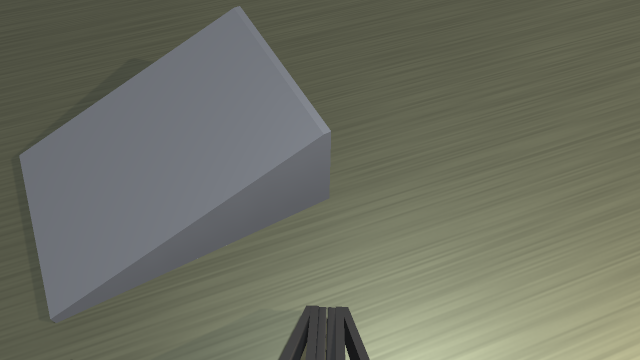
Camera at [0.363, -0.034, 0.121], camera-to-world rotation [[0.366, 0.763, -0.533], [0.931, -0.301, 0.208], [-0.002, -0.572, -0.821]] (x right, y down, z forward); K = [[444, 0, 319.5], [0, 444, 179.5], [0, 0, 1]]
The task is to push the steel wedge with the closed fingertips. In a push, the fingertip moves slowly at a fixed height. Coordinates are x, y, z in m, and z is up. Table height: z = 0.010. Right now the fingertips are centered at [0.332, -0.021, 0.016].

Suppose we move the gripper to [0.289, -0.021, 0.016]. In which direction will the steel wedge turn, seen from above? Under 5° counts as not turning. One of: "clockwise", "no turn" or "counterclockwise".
counterclockwise

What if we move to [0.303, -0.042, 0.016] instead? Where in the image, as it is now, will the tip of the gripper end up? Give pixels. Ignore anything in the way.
[208, 240]

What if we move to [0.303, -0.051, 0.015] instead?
[177, 254]

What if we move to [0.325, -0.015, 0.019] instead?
[337, 275]

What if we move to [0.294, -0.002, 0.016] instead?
[337, 170]
